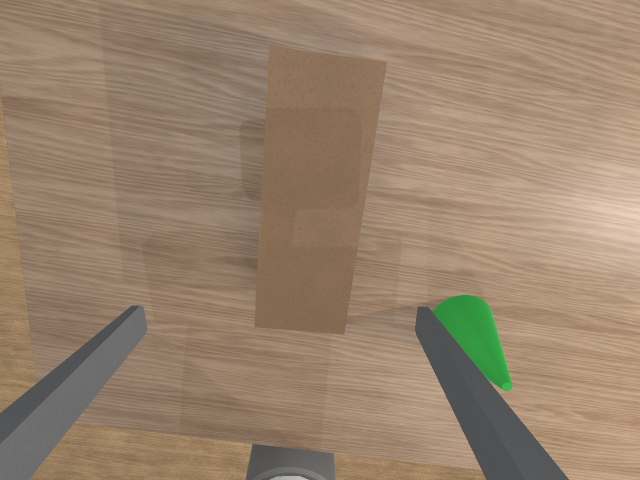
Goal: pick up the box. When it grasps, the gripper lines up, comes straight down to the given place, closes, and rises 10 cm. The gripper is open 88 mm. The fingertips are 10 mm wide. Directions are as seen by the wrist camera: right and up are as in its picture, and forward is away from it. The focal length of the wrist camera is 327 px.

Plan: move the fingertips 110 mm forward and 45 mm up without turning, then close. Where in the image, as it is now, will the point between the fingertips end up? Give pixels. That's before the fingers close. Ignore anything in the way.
(301, 210)

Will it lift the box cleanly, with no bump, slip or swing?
Yes
